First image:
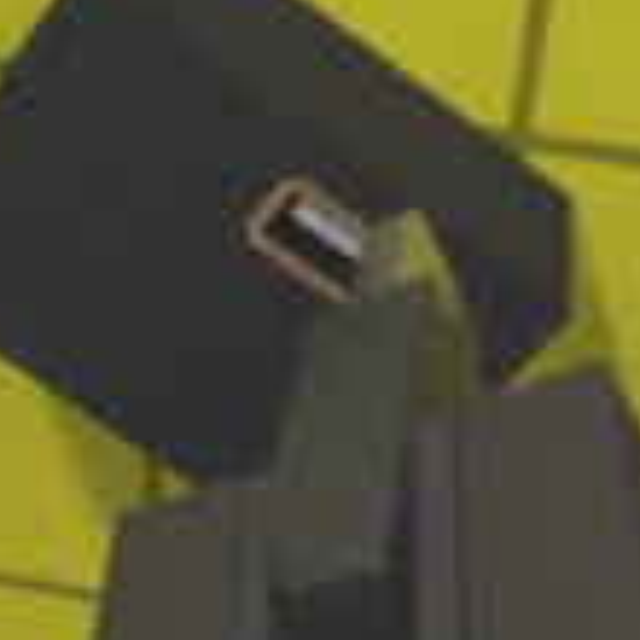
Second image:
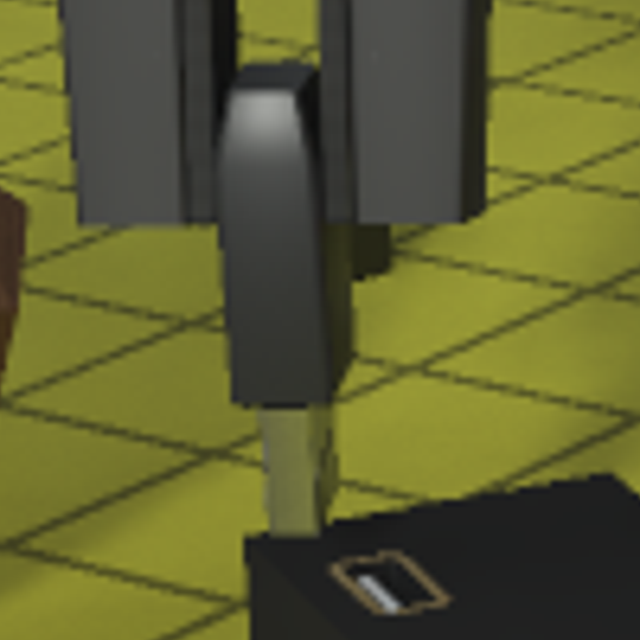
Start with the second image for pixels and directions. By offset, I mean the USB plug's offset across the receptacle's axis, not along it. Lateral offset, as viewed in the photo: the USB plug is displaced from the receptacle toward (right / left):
Left

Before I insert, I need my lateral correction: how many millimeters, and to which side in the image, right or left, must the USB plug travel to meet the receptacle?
6.9 mm, right

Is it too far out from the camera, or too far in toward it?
Too far out from the camera, 2.9 mm.

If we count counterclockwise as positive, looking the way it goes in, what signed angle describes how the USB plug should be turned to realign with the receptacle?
27.5°

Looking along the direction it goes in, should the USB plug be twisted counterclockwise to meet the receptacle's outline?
Yes.
